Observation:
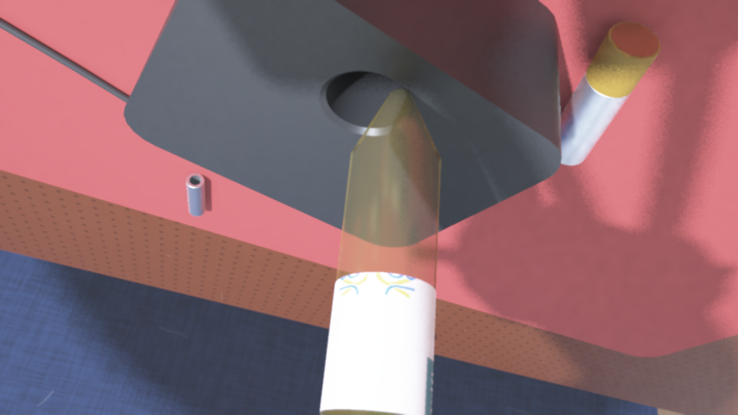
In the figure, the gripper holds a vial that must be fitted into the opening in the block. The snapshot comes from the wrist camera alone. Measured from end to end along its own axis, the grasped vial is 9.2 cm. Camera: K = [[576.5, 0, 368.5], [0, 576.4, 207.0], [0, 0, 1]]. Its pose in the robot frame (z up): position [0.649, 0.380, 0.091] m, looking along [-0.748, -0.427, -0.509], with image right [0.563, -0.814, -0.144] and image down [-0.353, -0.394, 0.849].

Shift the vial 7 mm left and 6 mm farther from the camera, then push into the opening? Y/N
No. Swing the vial's back end 4° left and 4° closer to the camera, pivoting on its tip. Then make that move, and guide it straight in.

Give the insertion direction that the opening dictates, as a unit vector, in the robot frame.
[0.00, 0.00, -1.00]

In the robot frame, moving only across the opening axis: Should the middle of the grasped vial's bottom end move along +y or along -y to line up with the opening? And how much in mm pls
+y, 4 mm

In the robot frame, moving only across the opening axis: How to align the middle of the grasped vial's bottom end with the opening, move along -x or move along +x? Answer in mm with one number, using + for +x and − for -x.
-9

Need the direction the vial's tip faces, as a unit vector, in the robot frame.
[0.03, 0.09, -1.00]
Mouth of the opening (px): (366, 105)
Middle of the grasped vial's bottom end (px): (400, 95)
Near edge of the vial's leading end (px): (402, 88)
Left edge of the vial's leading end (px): (390, 94)
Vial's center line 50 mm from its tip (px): (383, 313)
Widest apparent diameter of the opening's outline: 84 px
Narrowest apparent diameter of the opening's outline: 55 px
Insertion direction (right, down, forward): [0.14, -0.85, 0.51]
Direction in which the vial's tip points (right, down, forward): [0.09, -0.89, 0.44]

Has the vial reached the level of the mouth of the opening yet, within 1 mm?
Yes
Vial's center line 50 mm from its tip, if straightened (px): (368, 304)
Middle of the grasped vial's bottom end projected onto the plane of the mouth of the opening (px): (400, 94)
